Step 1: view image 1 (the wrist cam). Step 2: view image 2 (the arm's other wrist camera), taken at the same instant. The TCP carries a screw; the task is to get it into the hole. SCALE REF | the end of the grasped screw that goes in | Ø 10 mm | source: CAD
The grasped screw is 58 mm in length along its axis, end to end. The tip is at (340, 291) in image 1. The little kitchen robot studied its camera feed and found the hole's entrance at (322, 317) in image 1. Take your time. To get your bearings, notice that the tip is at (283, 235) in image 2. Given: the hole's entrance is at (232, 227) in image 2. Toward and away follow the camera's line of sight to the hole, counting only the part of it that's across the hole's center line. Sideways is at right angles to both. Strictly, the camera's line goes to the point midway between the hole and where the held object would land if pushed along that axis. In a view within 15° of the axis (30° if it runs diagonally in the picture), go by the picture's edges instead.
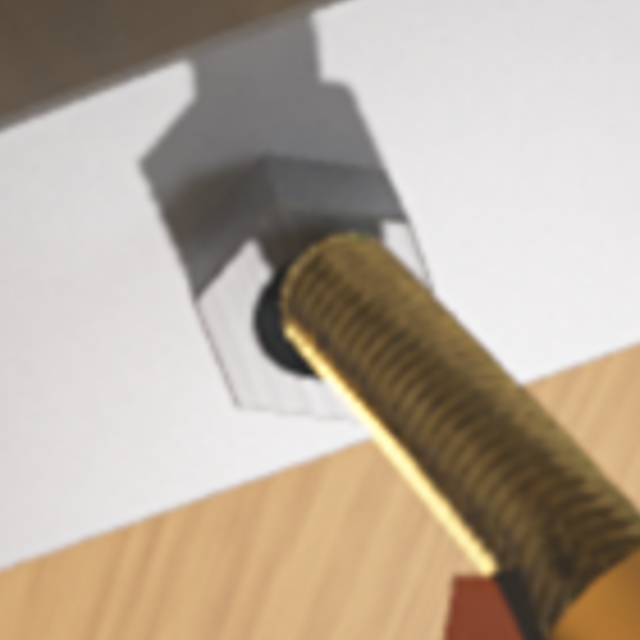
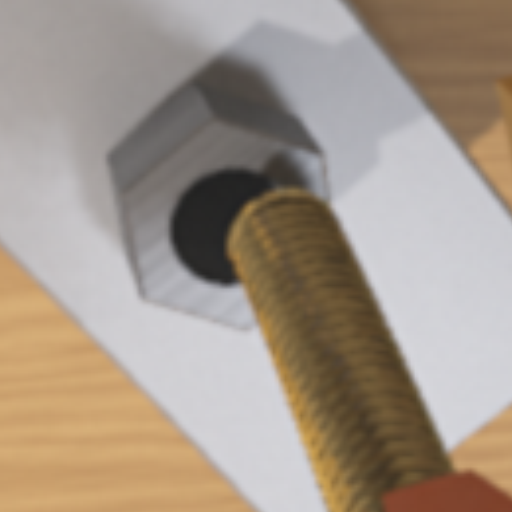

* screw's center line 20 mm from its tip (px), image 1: (457, 422)
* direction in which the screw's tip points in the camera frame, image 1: [-0.25, -0.55, 0.80]
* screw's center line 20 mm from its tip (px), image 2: (349, 389)
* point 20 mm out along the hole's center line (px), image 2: (279, 324)
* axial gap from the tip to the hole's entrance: 3.3 mm
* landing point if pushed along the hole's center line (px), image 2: (275, 221)
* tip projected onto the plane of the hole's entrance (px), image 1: (334, 272)
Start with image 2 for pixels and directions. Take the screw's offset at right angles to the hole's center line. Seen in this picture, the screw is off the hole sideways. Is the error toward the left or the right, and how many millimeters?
Toward the right, 3.6 mm
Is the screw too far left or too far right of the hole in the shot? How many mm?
Right, 3.6 mm
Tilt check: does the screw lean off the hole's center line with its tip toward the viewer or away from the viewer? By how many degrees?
14° toward
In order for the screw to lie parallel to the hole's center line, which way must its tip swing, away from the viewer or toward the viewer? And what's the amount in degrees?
14° away
